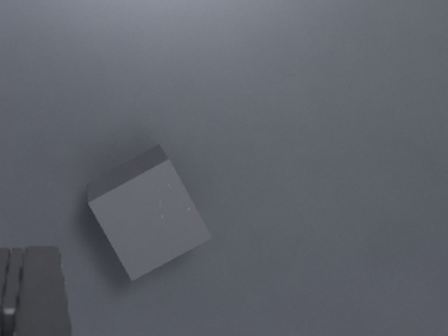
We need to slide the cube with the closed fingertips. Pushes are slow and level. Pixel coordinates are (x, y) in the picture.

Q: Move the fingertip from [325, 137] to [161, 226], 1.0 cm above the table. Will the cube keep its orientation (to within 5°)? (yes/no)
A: no
